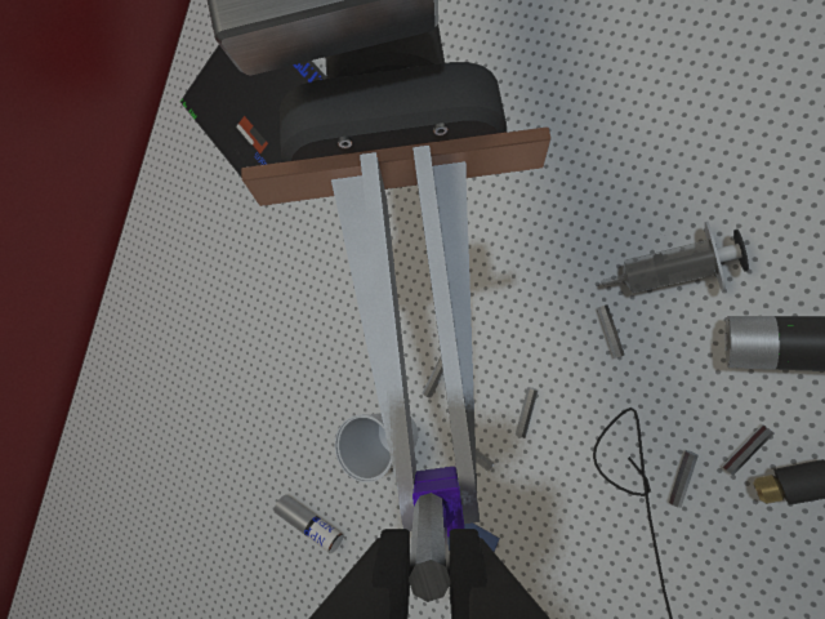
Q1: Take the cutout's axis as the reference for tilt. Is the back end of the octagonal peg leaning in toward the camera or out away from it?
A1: away
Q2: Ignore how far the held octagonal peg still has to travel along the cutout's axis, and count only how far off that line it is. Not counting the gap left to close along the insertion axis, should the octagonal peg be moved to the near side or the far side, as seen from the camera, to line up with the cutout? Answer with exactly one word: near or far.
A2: far
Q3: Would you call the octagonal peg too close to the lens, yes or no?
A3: Yes
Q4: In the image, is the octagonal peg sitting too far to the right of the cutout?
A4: No
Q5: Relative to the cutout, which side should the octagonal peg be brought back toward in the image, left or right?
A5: Right
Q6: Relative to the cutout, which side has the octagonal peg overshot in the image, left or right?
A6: Left
